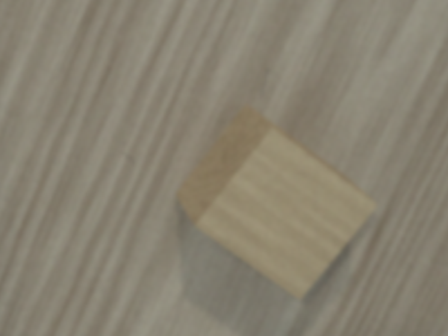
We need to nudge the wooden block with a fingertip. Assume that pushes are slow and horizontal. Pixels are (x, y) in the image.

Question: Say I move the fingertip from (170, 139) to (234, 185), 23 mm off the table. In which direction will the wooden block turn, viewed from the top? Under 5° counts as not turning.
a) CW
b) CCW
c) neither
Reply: c
